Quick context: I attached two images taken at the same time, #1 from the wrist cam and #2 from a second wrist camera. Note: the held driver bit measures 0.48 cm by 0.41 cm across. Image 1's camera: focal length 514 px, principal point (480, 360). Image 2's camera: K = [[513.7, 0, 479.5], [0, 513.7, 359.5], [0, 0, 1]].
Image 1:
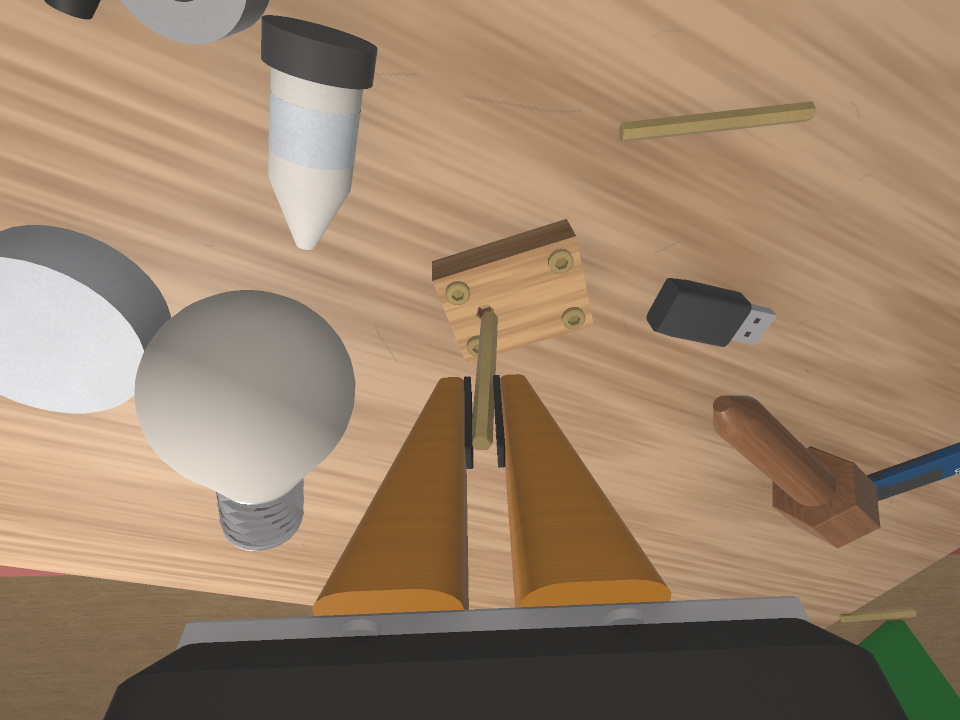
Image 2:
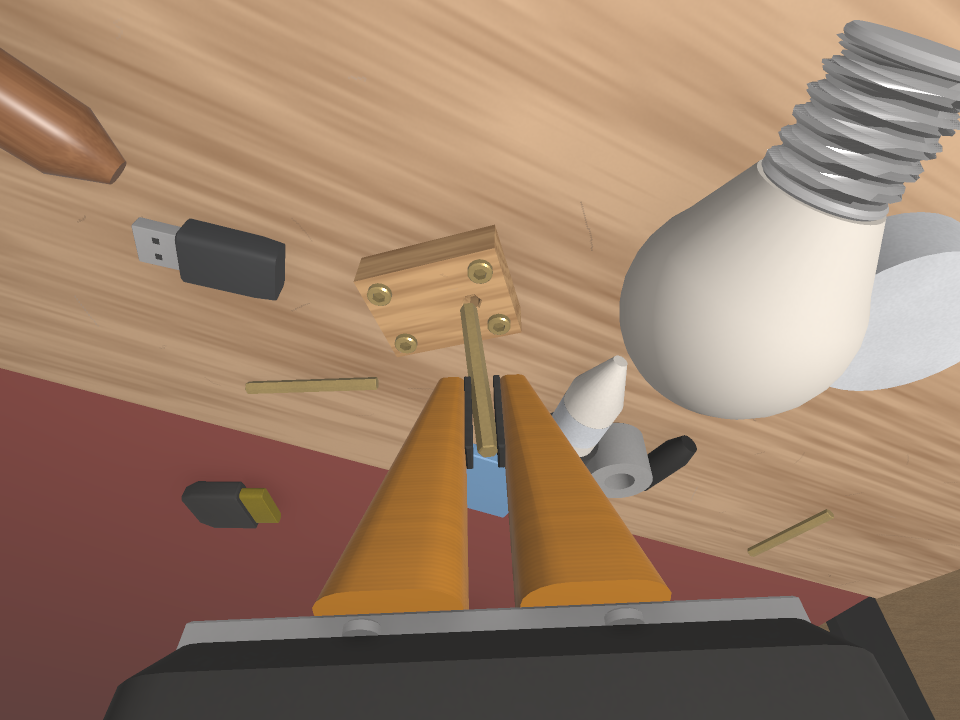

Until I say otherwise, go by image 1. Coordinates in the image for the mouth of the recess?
(486, 312)
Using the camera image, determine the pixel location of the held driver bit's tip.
(489, 317)
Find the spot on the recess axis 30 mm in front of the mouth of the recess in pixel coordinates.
(497, 379)
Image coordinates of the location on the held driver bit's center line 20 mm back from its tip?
(486, 360)
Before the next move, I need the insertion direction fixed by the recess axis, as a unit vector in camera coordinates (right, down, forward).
[-0.08, -0.61, 0.79]
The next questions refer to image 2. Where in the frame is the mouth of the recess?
(471, 302)
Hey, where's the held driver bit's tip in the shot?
(468, 308)
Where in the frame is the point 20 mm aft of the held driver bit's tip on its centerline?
(475, 358)
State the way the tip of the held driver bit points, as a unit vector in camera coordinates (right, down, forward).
[-0.11, -0.70, 0.70]
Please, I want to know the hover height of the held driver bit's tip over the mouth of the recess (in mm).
2.5 mm
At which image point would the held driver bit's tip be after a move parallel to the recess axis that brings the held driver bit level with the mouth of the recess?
(468, 302)
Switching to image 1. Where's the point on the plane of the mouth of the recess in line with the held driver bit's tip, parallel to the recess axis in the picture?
(488, 312)
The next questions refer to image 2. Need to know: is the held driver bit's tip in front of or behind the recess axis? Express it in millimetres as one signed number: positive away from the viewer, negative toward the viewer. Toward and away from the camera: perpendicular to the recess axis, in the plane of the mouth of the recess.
0.1
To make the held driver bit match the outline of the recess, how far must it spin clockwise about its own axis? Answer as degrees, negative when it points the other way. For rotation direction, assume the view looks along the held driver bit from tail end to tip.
-15
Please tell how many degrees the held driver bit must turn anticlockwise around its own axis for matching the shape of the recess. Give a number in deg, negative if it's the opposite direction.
15
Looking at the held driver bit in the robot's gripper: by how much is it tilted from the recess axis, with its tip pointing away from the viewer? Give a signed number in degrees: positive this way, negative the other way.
1
